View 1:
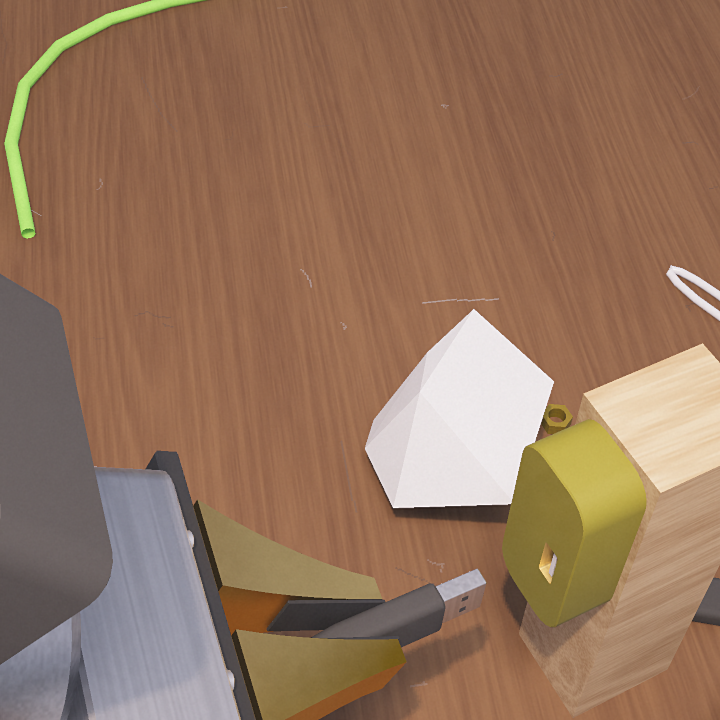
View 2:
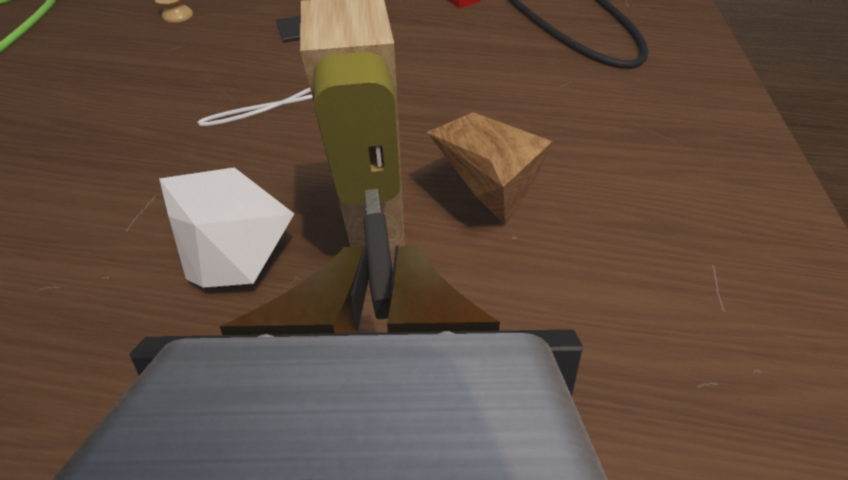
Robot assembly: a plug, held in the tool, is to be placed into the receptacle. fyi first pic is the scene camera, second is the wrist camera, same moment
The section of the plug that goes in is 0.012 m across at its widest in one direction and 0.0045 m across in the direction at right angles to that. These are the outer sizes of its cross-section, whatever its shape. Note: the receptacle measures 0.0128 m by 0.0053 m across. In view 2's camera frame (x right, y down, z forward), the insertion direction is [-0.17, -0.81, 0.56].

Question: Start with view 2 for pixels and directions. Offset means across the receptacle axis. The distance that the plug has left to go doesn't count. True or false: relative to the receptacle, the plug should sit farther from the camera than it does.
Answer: False
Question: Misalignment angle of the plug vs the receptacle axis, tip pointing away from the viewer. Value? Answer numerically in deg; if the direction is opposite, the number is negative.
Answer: 1.8
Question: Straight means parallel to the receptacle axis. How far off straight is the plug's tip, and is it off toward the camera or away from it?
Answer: 1.8°, away from the camera
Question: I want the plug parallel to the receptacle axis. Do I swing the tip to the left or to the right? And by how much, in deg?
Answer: left, 0.5°
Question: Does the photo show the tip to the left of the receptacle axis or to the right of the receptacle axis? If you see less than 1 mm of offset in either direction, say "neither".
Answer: left
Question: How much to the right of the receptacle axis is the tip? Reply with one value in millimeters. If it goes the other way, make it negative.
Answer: -3.5
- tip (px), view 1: (479, 587)
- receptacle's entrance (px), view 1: (548, 563)
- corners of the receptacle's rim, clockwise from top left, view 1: (545, 541), (557, 558), (550, 584), (538, 567)
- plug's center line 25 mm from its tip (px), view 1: (388, 627)
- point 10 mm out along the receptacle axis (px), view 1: (513, 579)
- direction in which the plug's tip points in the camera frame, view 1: [0.89, -0.32, 0.32]
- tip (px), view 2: (372, 200)
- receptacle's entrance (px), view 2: (376, 158)
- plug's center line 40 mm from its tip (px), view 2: (383, 297)
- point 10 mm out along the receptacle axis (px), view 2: (379, 177)
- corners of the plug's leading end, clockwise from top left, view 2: (364, 189), (377, 188), (380, 210), (368, 212)
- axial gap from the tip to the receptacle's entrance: 17.0 mm
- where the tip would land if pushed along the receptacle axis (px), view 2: (368, 167)
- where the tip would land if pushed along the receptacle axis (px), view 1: (538, 560)
